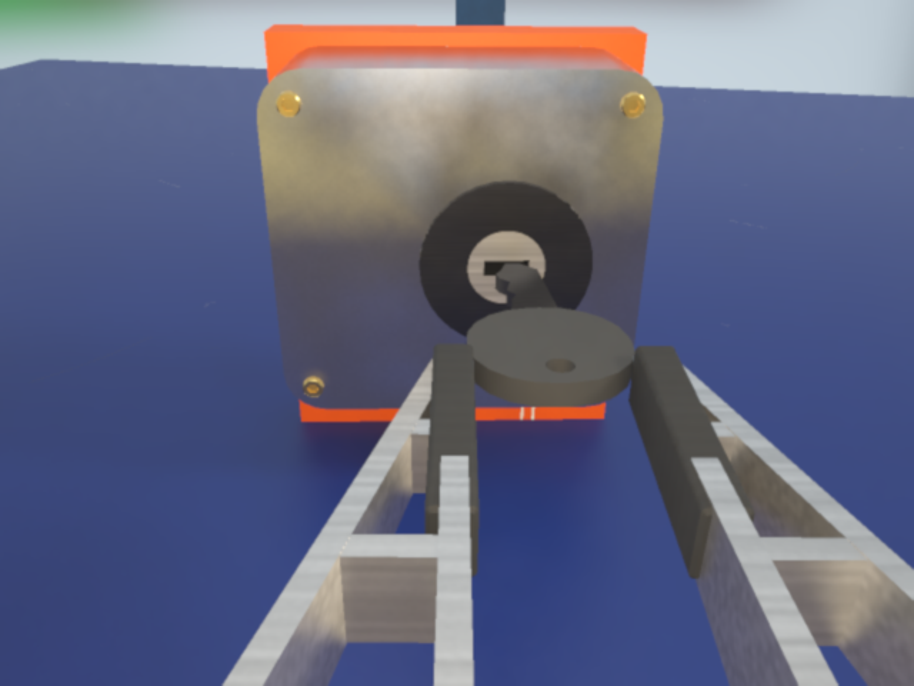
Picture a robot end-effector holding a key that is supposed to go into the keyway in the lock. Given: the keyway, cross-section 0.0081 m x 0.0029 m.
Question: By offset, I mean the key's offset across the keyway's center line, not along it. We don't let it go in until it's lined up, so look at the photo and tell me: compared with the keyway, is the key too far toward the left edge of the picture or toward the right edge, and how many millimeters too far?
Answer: Toward the right edge, 1 mm
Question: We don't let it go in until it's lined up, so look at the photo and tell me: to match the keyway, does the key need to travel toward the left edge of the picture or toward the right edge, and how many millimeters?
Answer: Toward the left edge, 1 mm
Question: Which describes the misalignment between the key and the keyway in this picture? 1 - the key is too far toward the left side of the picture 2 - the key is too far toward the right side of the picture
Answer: 2
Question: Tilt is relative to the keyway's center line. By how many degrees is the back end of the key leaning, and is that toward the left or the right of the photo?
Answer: 4°, toward the right.
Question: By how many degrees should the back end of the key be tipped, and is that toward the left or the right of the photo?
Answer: 4°, toward the left.
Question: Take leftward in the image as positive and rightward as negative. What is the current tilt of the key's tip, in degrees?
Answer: 4°
